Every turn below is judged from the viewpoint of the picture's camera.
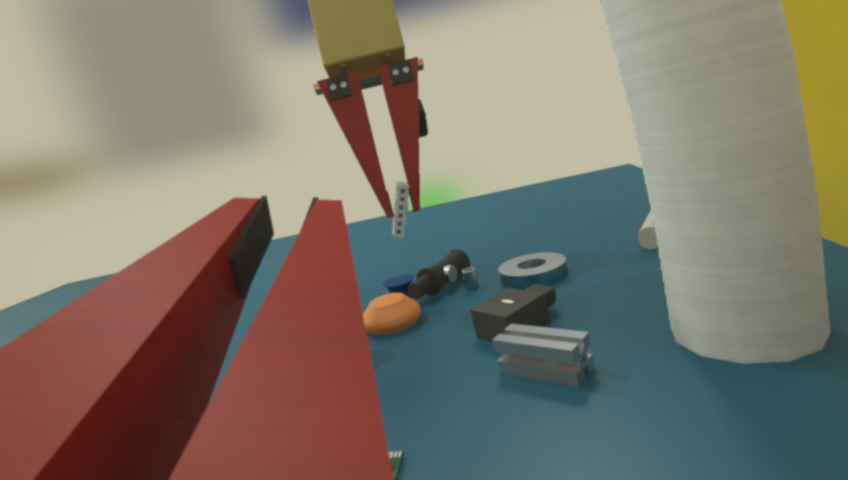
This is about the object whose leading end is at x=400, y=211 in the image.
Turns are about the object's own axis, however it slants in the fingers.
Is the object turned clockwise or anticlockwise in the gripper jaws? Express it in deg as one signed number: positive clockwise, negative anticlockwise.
20
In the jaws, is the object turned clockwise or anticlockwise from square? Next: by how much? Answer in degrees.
Clockwise, 20 degrees
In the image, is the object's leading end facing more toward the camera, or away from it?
Toward
